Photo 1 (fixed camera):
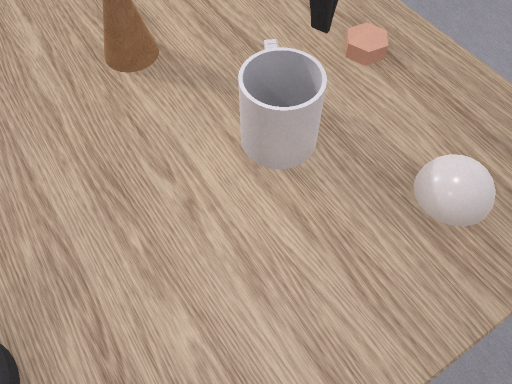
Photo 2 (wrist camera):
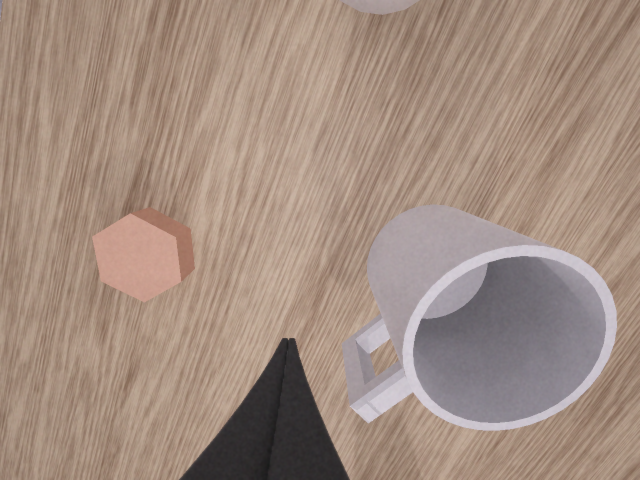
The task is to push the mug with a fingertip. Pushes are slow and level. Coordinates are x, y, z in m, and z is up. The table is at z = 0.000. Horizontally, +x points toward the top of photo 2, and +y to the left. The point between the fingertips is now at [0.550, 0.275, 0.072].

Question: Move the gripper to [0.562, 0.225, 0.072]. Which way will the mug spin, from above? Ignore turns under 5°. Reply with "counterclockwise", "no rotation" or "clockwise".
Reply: clockwise

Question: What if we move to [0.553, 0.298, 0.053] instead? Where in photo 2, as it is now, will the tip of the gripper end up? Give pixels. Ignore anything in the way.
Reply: [236, 321]

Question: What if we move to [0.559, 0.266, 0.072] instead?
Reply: [312, 336]

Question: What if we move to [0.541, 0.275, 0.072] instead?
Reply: [290, 377]

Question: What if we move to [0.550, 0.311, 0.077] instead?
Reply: [180, 366]
